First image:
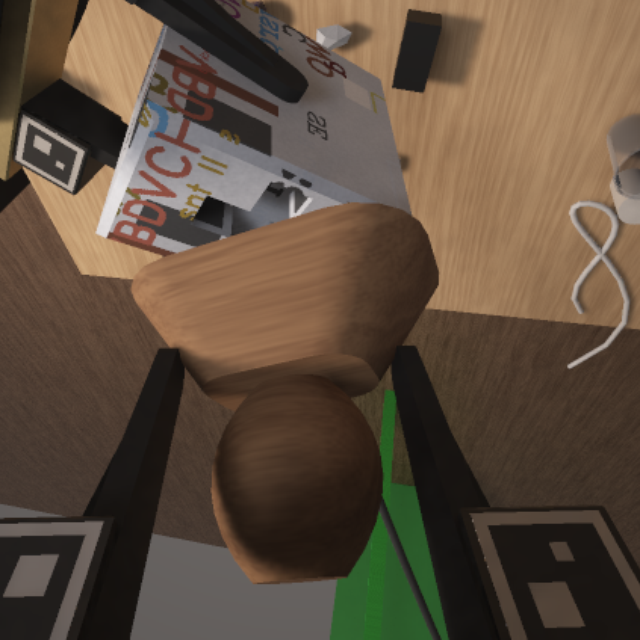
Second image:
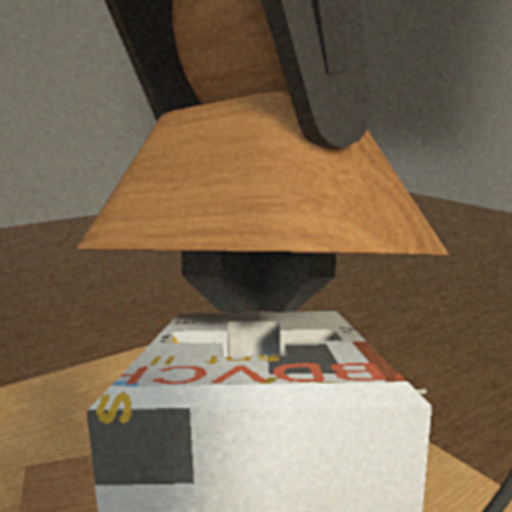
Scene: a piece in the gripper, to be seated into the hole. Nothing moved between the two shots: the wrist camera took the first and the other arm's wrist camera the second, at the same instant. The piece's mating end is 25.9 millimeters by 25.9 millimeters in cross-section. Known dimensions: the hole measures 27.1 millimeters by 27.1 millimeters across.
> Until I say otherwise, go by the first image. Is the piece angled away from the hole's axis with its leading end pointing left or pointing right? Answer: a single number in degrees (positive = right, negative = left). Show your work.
Leading end at (286, 255)
50 mm back along its center line: (297, 517)
If it were straight, that would be at (289, 514)
The difference has a component of 8.2 px right
At about 6.68 px/mm, that's 8.2 / 6.68 = 1.2 mm
Its rear end leans asin(1.2 / 50) = 1° that way, so its leading end points left
Answer: -1
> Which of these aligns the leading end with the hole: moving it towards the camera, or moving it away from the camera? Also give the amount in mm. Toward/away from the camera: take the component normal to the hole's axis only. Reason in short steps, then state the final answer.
The first image: leading end at (286, 255), hole at (260, 232)
The second image: leading end at (254, 309), hole at (253, 336)
Let g be the gap along the axis, d the offset away from the first image's camera, and s the offset to the right in the first image
s ≈ 5.5 mm
In the first image it looks 4.4 mm out along the axis: 0.74 g + 0.67 d - 0.02 s = 4.4
In the second image it looks 0.2 mm across the axis (right is positive): 0.89 d - 0.46 s = 0.2
Solving: g = 3.3 mm, d = 3.1 mm
Answer: Towards, 3.1 mm
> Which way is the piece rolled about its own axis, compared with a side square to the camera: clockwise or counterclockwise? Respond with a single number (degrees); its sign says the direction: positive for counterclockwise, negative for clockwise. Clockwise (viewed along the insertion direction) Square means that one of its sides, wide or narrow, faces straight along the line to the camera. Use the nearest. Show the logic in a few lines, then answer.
Across its leading end, its midline runs from (256, 263) to (316, 246)
Square to the camera, that would run from (253, 256) to (318, 253)
So it's rolled about 22° counterclockwise
Answer: 22
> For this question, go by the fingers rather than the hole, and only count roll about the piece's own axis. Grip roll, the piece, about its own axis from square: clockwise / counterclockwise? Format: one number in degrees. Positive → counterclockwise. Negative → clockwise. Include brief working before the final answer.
Across its leading end, its midline runs from (256, 263) to (316, 246)
Square in the fingers, that would run from (253, 256) to (318, 254)
So it's rolled about 23° counterclockwise
Answer: 23
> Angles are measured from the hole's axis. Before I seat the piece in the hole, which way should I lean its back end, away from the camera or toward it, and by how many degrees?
Toward the camera, by 3 degrees.
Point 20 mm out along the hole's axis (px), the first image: (257, 313)
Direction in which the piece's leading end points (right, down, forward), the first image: [-0.06, -0.82, 0.56]
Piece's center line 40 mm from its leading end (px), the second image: (257, 41)
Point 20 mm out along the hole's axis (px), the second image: (251, 203)
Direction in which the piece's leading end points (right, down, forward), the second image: [-0.02, 0.97, 0.25]
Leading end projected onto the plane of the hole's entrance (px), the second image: (254, 328)
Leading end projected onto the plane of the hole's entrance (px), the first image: (286, 242)
